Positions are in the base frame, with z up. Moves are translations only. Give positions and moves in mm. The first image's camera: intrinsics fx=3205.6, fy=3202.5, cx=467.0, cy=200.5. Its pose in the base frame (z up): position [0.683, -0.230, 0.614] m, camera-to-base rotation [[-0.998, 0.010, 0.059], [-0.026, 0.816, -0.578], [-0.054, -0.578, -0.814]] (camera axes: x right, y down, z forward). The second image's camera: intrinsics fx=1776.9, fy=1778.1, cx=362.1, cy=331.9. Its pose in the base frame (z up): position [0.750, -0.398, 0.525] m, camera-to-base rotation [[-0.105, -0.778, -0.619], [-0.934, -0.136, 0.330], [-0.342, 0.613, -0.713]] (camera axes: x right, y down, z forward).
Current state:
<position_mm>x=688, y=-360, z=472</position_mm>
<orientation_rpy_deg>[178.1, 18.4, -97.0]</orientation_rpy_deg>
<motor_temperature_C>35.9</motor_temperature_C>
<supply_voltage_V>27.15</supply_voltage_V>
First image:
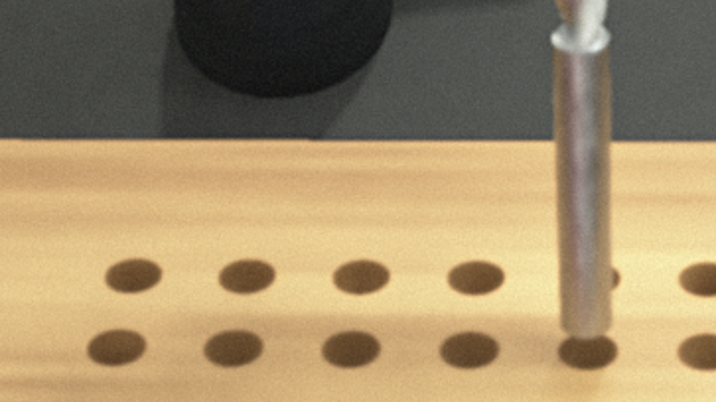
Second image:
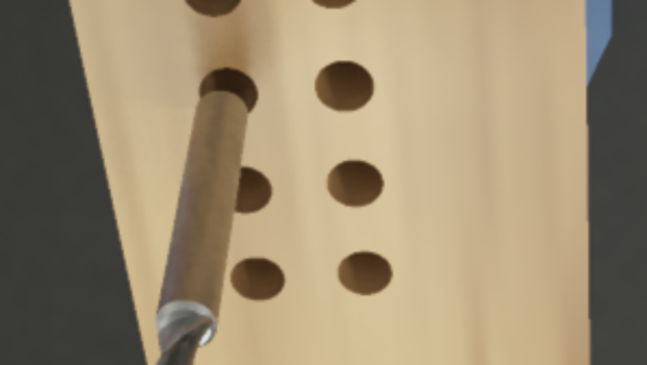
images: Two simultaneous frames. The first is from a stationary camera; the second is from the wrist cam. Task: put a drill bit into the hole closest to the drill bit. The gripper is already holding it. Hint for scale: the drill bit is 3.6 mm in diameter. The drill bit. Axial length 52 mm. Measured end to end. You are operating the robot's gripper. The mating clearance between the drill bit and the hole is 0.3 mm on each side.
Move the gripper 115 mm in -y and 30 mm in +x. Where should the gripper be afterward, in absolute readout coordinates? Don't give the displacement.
x=718, y=-475, z=472
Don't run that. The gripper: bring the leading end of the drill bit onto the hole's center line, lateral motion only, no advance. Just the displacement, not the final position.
x=0, y=0, z=0
